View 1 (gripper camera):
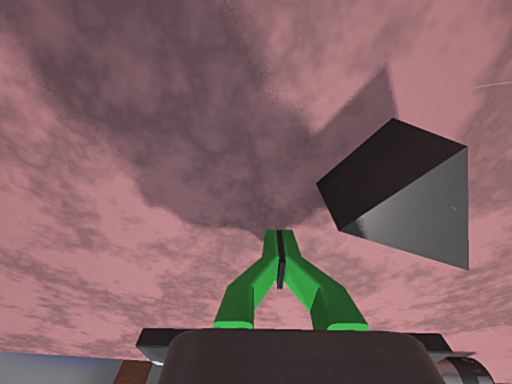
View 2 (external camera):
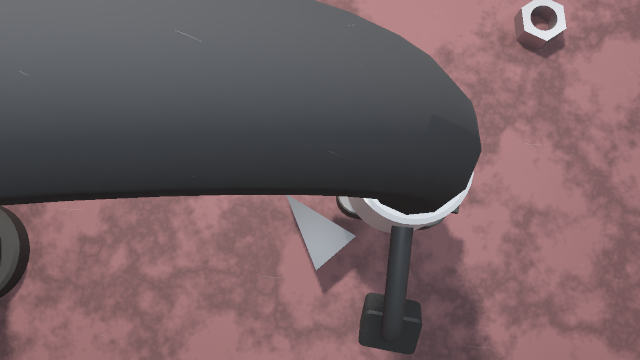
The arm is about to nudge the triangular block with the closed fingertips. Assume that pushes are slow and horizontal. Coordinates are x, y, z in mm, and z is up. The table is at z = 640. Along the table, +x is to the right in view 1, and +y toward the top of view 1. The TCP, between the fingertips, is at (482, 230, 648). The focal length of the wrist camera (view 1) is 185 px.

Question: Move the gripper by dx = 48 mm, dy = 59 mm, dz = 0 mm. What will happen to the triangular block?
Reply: It slides, and turns clockwise by about 70° (seen from above).

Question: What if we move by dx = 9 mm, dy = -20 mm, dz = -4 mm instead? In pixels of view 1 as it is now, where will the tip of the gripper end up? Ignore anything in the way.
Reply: (287, 257)

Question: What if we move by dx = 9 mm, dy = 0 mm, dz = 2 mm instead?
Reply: (292, 246)
